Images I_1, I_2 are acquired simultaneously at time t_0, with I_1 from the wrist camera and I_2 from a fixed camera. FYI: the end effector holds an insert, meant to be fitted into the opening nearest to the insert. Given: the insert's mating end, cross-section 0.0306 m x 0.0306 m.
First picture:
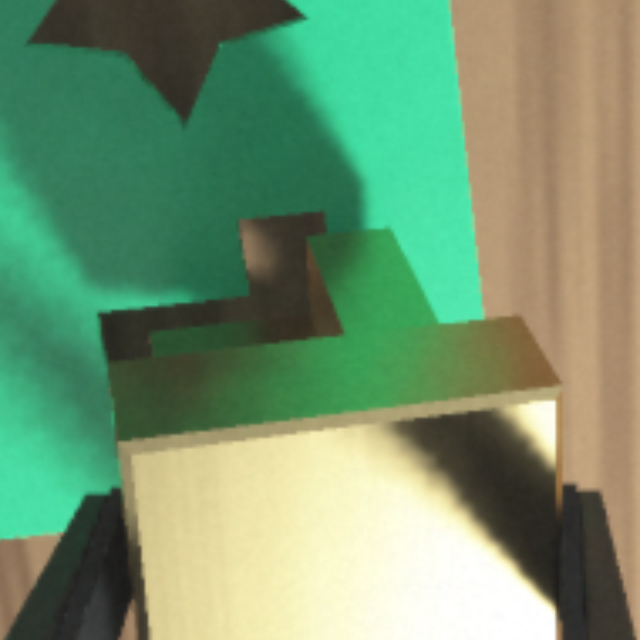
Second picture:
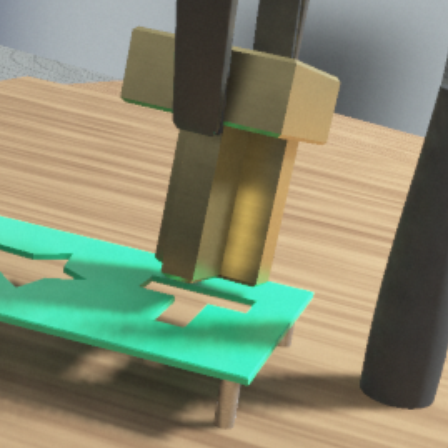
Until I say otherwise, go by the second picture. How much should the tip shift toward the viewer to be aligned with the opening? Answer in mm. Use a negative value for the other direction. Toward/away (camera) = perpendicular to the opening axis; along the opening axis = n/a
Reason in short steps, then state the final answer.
The second picture: tip at (197, 276), opening at (186, 304)
The first picture: tip at (274, 346), opening at (220, 332)
Let g be the gap along the axis, d the offset away from the second picture's camera, and s the offset to the right in the second picture
s ≈ 2.0 mm
In the second picture it looks 8.0 mm out along the axis: 0.93 g + 0.36 d = 8.0
In the first picture it looks 6.9 mm across the axis (right is positive): 0.83 d + 0.55 s = 6.9
Solving: g = 5.9 mm, d = 7.0 mm
=> 7.0
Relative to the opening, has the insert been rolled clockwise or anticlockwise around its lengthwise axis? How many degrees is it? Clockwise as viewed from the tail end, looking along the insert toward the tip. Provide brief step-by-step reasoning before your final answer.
Across its tip, its midline runs from (150, 263) to (245, 289)
Matched to the opening, that would run from (149, 263) to (247, 288)
So it's rolled about 5° clockwise
=> clockwise, 5 deg
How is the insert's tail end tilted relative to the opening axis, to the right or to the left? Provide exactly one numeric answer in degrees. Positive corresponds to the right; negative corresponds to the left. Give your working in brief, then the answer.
Tip at (197, 276)
50 mm back along its center line: (235, 90)
If it were straight, that would be at (223, 90)
The difference has a component of 12.4 px to the right
At about 3.92 px/mm, that's 12.4 / 3.92 = 3.2 mm
Its tail end leans asin(3.2 / 50) = 4° that way, so its tip points to the left
=> 4
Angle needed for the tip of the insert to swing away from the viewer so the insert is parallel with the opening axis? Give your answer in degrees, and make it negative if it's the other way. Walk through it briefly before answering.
If it were straight, the insert would be seen about 71° from end-on
It's seen about 81° from end-on
Its tail end leans 81 - 71 = 10° away from the viewer, so its tip points toward the viewer
=> 10
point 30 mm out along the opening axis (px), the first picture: (201, 448)
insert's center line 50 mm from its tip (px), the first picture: (342, 554)
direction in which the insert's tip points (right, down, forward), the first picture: [-0.29, -0.42, 0.86]
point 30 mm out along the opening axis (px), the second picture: (201, 195)
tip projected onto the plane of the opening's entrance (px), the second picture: (194, 296)
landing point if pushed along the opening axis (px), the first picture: (276, 325)
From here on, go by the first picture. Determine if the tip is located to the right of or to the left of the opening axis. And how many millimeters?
right, 7.0 mm
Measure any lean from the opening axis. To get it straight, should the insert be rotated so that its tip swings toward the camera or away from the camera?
Toward the camera
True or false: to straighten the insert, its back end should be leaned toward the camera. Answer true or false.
false
